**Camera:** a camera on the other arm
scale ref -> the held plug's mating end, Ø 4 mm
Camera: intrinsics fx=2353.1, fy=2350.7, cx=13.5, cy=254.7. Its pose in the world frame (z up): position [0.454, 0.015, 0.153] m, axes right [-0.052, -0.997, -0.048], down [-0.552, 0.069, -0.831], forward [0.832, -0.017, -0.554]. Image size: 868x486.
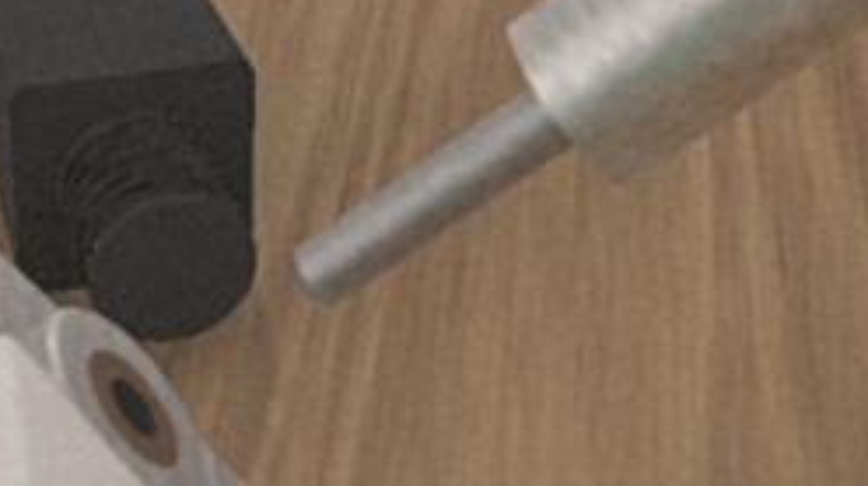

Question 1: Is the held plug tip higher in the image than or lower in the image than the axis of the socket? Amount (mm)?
Higher, 0.3 mm

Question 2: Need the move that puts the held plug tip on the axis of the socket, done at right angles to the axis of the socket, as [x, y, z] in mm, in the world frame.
[-3.3, 1.3, 1.3]

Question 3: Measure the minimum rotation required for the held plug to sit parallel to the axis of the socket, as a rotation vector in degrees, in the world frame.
[0, 0, 0]

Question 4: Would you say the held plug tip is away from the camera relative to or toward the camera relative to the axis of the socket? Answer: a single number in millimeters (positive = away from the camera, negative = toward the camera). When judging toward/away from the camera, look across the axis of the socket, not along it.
3.7

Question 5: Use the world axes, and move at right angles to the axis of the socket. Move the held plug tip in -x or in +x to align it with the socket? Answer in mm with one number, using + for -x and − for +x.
3.3

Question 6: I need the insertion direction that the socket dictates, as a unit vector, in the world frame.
[0.06, 0.77, -0.63]

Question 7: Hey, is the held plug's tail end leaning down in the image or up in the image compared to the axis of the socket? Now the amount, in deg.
0°

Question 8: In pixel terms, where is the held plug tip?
(307, 282)

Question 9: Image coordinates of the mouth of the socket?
(133, 408)

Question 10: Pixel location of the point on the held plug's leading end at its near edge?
(301, 287)

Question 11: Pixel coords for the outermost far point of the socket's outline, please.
(145, 400)

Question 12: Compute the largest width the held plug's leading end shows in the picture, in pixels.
48 px

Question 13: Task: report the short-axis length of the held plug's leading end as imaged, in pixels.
15 px

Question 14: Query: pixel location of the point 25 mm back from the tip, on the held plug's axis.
(676, 31)

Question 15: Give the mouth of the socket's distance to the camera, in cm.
13.8 cm

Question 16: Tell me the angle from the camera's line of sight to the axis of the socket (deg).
67°

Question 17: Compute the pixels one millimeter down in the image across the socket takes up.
17.2

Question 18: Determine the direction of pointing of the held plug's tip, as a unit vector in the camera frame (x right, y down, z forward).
[-0.74, 0.54, 0.39]

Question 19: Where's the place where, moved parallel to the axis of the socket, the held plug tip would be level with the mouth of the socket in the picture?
(150, 390)

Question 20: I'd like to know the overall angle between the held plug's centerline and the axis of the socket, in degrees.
0°
